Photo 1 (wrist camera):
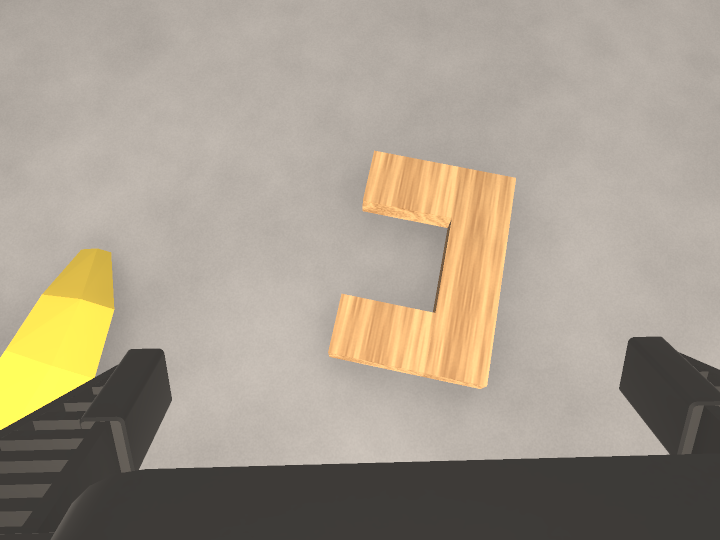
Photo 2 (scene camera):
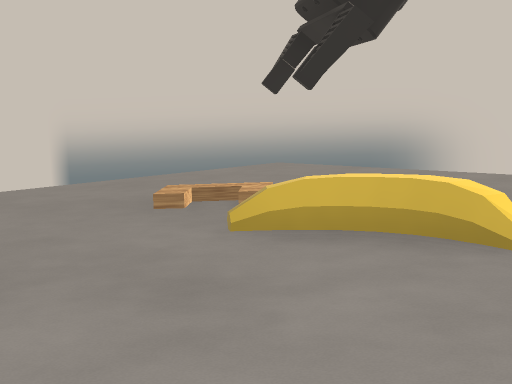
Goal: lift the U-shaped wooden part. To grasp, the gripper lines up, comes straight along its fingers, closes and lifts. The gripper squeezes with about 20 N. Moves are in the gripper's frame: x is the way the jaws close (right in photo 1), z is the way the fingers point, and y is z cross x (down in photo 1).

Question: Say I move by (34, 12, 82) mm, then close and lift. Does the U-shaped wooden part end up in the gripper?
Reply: Yes
